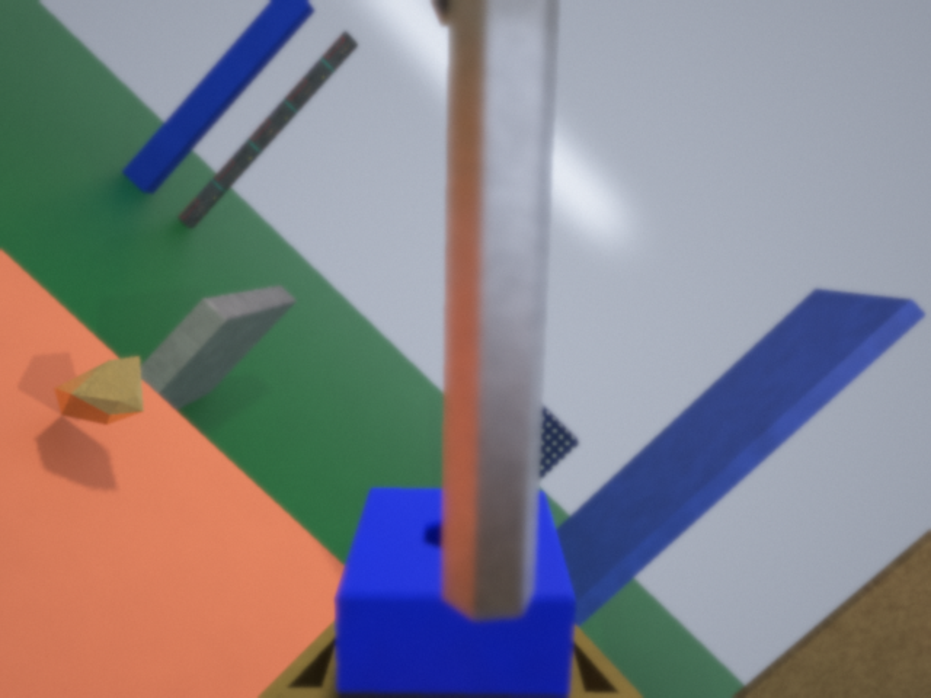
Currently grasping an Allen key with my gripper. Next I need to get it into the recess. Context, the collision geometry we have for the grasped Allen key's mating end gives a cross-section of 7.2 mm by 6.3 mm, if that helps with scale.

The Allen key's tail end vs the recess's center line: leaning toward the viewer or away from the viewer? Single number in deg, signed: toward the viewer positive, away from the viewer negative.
-1
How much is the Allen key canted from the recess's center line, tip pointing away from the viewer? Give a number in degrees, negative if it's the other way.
-1
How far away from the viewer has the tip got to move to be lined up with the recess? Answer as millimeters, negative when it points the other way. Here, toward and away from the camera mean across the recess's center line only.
15.9
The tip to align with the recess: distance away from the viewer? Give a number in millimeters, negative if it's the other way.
15.9
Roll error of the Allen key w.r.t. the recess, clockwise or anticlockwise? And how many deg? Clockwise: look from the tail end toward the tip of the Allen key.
20° clockwise
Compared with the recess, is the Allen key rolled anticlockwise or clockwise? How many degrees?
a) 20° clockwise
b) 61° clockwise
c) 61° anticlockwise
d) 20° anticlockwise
a
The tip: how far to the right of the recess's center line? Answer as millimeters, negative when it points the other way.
2.9
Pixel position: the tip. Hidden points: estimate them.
[488, 599]
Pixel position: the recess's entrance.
[456, 533]
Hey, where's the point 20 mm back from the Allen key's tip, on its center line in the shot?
[495, 344]
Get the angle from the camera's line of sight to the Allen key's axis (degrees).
58
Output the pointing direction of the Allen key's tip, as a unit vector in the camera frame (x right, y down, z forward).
[-0.02, 0.98, 0.20]
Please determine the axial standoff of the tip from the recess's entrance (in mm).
3.1
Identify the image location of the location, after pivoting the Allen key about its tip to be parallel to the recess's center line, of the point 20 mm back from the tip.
[496, 346]
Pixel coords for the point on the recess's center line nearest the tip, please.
[457, 505]
